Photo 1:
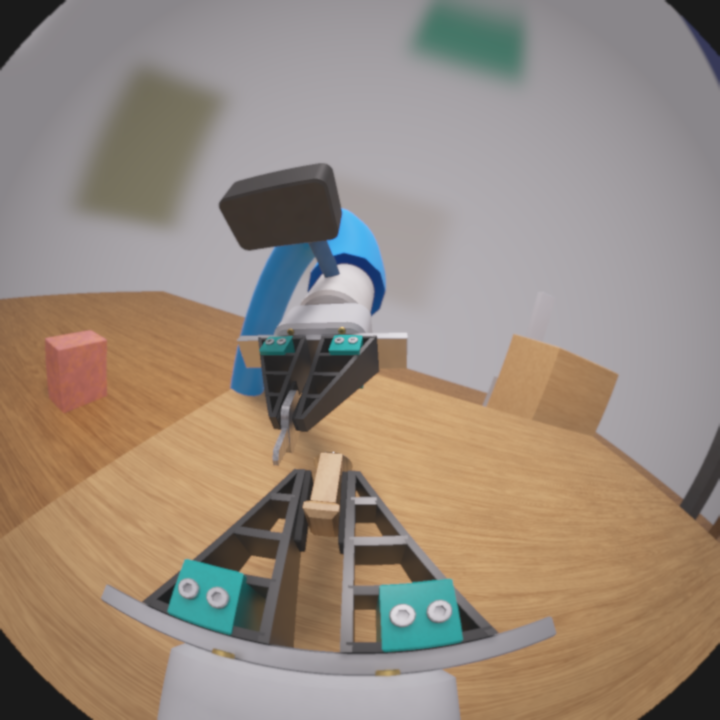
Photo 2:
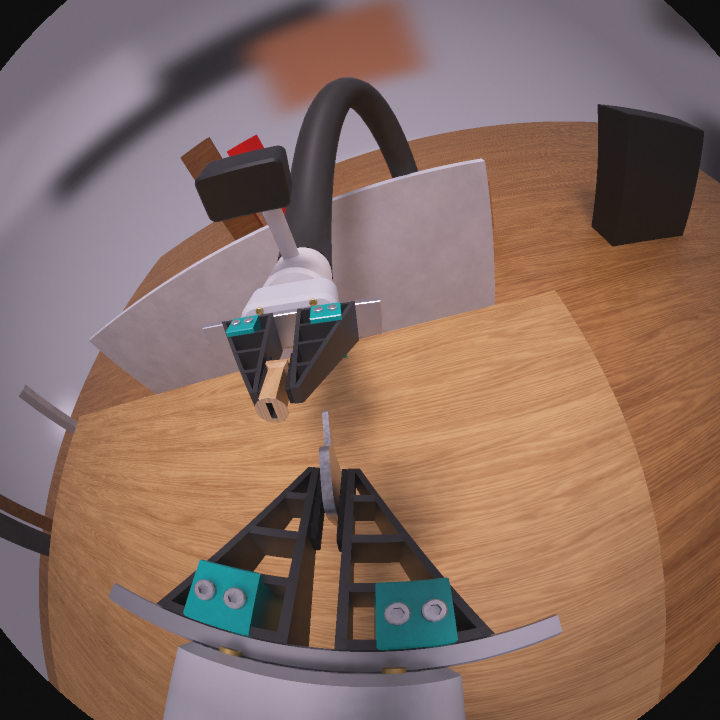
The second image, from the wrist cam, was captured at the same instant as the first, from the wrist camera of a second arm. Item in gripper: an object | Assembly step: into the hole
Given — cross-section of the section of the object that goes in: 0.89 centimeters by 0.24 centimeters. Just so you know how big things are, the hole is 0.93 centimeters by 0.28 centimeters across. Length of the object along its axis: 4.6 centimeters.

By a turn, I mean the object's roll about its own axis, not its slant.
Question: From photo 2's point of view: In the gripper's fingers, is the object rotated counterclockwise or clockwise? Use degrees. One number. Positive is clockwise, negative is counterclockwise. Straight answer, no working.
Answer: -5
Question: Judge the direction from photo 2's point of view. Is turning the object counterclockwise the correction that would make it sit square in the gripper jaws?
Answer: no
